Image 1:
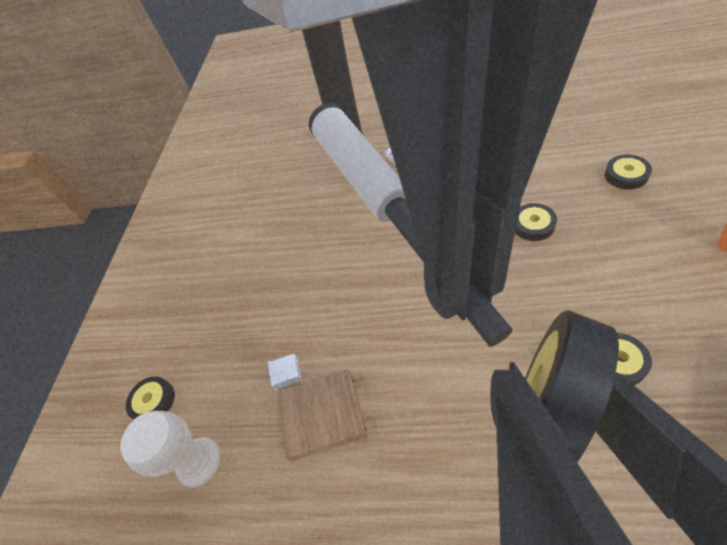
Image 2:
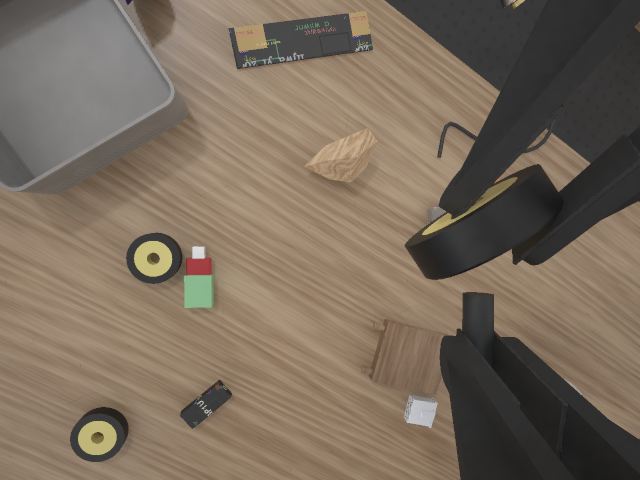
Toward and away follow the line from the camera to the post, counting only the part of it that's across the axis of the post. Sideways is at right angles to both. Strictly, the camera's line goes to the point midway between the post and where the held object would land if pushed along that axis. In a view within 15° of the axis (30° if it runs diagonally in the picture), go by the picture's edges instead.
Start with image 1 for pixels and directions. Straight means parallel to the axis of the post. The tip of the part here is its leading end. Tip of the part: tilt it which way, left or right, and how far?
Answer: 30° to the right

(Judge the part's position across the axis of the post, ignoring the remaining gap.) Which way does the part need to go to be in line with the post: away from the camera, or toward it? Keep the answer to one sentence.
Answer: It needs to go away from the camera.

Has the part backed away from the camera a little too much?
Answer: No
